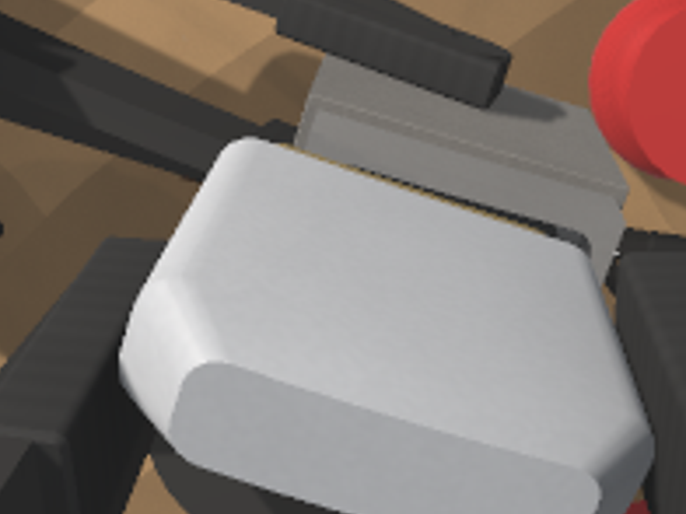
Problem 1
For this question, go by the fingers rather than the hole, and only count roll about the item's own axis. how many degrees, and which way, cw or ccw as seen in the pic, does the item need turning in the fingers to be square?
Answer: 19° ccw
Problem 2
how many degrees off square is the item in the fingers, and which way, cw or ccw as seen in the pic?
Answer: 19° cw
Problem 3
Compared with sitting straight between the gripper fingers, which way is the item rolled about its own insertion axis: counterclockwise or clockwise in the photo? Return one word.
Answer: clockwise
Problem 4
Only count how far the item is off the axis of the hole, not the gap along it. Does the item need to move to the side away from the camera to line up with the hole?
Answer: Yes
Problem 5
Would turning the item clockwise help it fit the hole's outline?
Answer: No.
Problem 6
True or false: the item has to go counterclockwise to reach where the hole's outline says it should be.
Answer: True.
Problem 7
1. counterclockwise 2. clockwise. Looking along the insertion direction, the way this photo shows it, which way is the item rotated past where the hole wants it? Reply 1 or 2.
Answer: 2
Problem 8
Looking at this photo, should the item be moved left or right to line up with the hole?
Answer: It should be moved right.
